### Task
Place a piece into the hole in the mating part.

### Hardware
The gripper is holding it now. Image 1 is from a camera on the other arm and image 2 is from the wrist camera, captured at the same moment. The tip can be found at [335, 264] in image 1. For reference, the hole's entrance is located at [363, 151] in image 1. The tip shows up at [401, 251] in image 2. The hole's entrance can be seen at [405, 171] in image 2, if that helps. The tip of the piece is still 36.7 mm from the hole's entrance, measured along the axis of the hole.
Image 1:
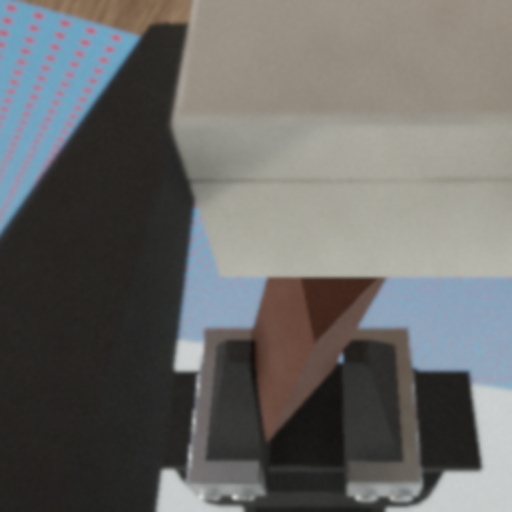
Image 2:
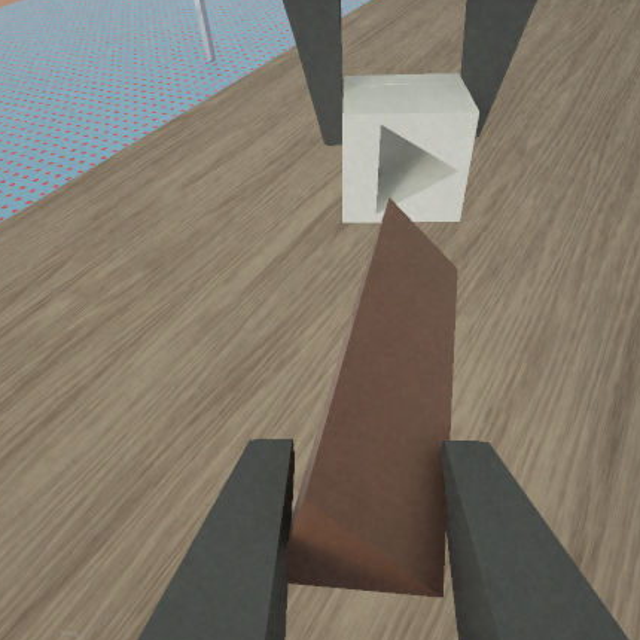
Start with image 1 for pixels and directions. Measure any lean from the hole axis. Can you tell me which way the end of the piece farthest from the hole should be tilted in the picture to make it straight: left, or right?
Right
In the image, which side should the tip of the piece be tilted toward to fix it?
Left
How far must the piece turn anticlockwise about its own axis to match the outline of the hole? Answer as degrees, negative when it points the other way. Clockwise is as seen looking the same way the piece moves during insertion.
14
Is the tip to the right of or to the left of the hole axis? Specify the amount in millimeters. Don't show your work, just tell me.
3 mm left
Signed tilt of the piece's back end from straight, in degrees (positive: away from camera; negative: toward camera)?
-2°
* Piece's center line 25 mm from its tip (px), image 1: [310, 318]
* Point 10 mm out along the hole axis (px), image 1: [361, 189]
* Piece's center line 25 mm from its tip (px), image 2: [385, 329]
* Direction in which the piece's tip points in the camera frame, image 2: [0.23, -0.66, 0.72]
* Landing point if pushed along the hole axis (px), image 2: [391, 172]
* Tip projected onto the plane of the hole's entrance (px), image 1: [336, 151]
